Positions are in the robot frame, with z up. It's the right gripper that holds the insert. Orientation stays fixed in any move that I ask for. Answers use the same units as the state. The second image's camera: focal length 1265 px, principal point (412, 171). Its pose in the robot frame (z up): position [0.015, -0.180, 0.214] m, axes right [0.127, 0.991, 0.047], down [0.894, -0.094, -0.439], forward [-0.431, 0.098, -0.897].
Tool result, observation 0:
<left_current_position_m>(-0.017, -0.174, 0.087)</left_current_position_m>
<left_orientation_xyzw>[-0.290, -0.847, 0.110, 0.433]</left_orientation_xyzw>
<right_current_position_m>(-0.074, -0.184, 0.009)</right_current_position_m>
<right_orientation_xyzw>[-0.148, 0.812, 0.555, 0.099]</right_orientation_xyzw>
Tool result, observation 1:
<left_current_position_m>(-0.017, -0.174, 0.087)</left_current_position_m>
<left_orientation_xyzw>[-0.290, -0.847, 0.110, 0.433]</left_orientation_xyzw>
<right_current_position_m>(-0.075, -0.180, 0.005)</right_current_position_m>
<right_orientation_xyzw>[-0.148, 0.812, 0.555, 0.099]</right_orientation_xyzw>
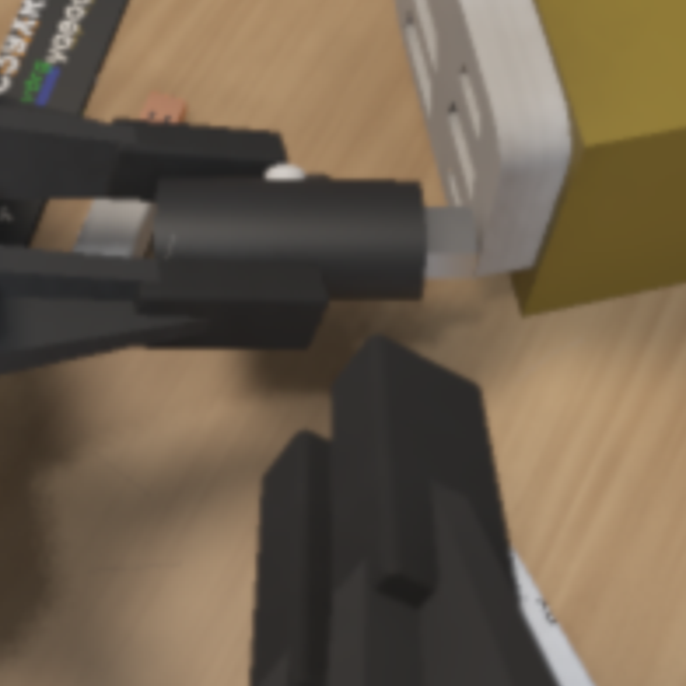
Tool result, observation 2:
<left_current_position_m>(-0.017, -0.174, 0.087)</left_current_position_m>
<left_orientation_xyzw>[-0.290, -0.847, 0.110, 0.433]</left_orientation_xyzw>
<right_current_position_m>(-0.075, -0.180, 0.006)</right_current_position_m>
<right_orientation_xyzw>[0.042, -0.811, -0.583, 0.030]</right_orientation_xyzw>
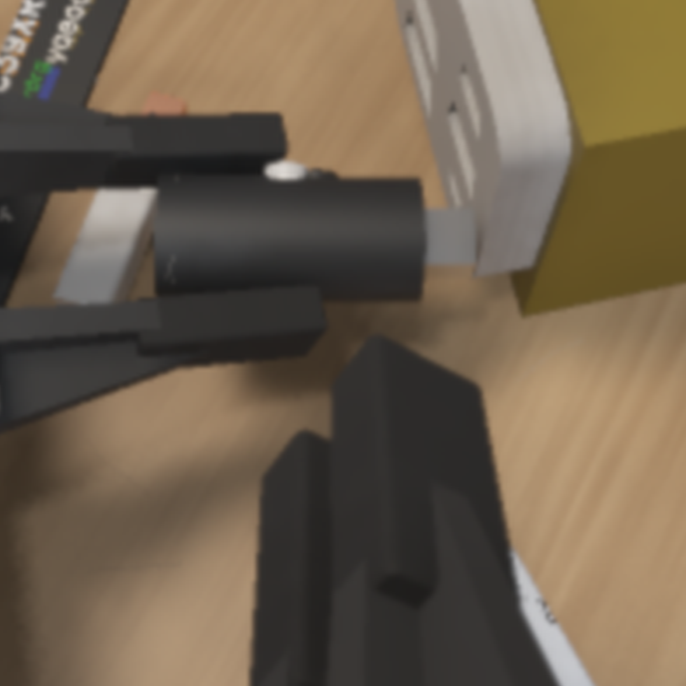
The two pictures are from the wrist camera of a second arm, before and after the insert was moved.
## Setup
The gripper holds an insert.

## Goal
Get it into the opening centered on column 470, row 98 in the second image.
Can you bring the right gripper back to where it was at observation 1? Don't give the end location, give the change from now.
(0.000, 0.000, -0.001)
